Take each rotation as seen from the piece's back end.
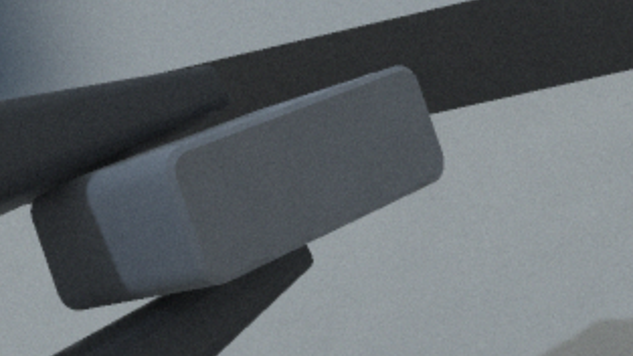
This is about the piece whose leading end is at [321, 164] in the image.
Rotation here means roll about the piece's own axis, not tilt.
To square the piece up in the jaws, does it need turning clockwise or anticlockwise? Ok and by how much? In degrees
3° clockwise
